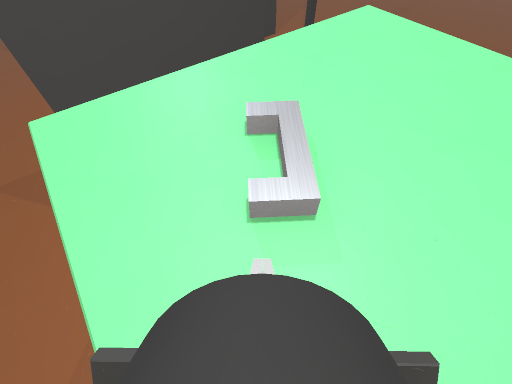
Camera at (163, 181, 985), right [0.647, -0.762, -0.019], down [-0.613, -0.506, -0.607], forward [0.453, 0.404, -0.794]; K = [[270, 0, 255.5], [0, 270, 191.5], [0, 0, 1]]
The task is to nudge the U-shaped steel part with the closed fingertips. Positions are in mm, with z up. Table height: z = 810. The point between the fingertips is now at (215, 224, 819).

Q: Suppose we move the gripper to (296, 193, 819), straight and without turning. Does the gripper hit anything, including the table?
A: No.

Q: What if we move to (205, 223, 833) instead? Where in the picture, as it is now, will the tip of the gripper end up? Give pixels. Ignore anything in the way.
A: (252, 268)

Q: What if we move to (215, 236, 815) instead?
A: (248, 256)

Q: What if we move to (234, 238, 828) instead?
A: (264, 226)

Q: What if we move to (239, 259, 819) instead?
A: (245, 211)

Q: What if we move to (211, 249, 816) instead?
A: (229, 249)
